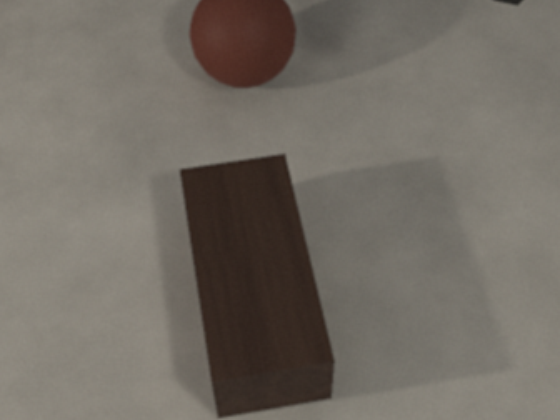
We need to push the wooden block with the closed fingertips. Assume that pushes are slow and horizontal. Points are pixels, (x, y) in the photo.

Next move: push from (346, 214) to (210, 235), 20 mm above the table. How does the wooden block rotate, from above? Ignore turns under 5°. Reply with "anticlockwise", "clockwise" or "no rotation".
anticlockwise
